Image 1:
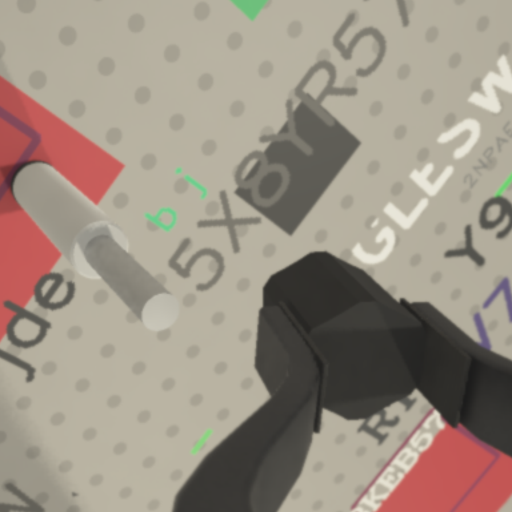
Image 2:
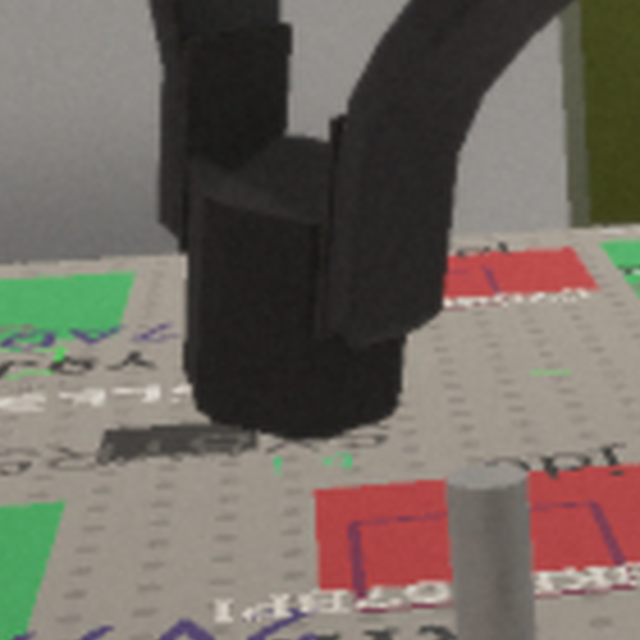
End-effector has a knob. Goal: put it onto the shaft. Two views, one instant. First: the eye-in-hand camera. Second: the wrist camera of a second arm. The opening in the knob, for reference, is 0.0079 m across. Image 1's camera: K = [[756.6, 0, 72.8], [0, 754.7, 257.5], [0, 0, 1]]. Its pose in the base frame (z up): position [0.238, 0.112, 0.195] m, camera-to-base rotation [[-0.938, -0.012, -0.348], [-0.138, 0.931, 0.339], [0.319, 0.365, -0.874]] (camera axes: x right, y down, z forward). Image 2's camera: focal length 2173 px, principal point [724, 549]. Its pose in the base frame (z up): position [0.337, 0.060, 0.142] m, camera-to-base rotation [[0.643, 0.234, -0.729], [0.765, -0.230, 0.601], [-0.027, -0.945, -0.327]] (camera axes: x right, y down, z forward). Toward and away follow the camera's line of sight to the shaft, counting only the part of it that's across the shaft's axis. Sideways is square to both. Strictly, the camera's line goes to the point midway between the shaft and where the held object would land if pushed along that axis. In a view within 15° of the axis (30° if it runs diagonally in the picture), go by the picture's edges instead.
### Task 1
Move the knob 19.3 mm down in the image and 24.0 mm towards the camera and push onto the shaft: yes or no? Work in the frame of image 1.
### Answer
No. Swing the knob's rear end 9 deg up in the image and 13 deg away from the camera, pivoting on its leading end. Then make that move, and slide it straight on.
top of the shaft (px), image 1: [160, 312]
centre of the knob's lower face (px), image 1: [314, 304]
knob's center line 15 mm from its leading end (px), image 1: [343, 340]
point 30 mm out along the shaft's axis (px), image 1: [246, 399]
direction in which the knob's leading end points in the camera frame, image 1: [-0.05, -0.36, 0.93]
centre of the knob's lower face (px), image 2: [291, 389]
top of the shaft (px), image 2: [486, 476]
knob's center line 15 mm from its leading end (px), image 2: [300, 254]
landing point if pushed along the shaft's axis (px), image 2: [294, 418]
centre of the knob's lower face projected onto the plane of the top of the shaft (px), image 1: [304, 297]
